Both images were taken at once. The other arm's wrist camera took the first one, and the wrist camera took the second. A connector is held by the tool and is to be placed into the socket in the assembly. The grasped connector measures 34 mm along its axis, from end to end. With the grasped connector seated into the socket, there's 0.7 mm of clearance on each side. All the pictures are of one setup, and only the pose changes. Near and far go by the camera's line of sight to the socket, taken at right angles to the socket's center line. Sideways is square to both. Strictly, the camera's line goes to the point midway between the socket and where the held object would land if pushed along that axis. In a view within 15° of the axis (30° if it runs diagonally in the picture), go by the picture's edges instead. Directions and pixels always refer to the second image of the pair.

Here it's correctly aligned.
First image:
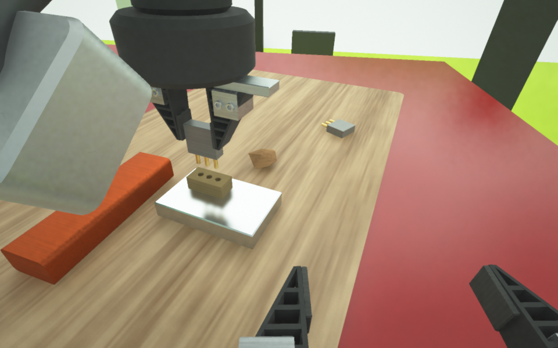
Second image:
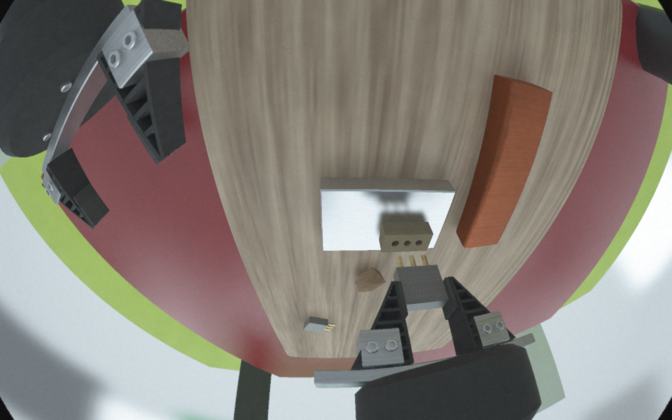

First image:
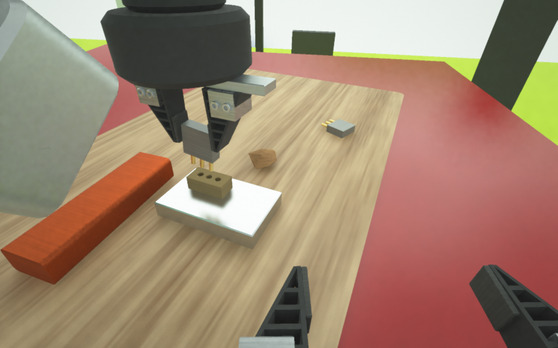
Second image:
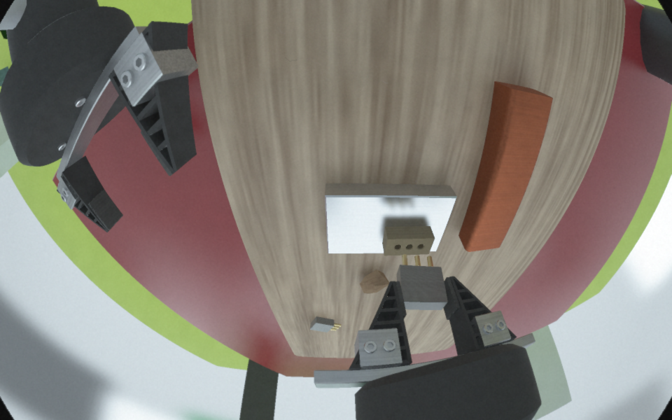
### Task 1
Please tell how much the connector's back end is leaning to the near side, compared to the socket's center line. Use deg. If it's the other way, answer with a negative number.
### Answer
2.9
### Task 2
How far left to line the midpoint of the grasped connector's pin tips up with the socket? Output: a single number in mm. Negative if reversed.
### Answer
3
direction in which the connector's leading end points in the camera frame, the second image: [0.12, -0.63, 0.77]

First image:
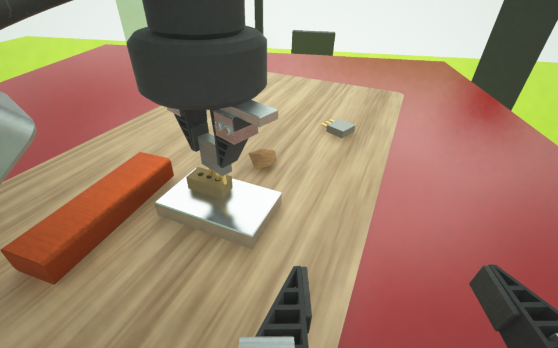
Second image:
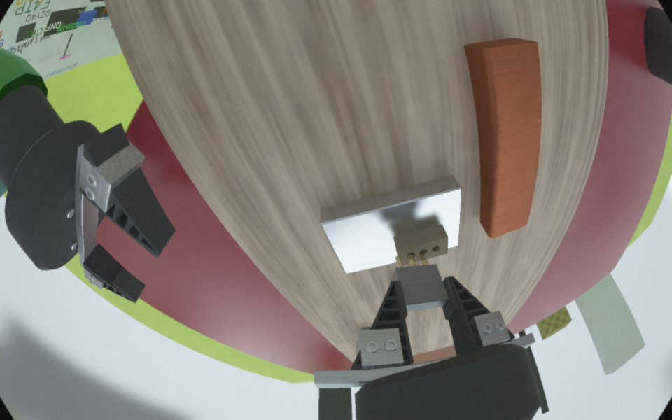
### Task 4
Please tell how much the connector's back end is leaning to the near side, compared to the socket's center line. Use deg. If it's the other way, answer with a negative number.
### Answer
-1.8
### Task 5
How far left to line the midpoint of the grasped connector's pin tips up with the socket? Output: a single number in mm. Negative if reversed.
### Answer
-8
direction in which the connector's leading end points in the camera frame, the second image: [-0.04, -0.65, 0.76]
